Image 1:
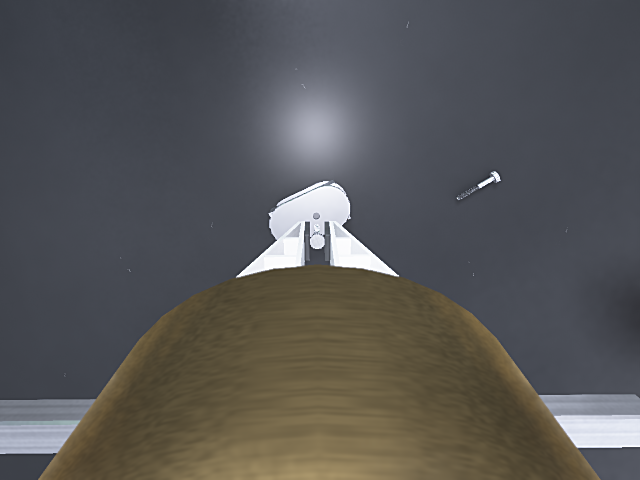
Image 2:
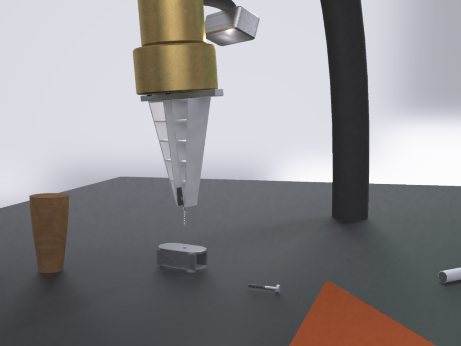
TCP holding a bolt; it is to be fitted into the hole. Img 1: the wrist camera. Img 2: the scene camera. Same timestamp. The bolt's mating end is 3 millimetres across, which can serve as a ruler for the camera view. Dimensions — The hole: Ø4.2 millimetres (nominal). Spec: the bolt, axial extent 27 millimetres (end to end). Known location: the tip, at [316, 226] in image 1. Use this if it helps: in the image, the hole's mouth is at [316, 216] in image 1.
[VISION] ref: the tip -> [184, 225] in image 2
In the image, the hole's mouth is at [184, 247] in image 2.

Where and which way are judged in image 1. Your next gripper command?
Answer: It's lined up and straight, so guide it straight in.
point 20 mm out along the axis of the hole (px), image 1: [316, 224]
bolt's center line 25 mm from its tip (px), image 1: [317, 240]
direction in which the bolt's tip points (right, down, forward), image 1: [-0.02, -0.30, 0.95]
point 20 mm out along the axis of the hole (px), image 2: [184, 227]
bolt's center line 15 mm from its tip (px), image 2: [184, 209]
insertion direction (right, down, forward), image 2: [-0.01, 1.00, 0.09]
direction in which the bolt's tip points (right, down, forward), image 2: [-0.02, 0.99, 0.10]
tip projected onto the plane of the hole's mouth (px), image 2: [184, 247]
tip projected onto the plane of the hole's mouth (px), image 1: [316, 216]
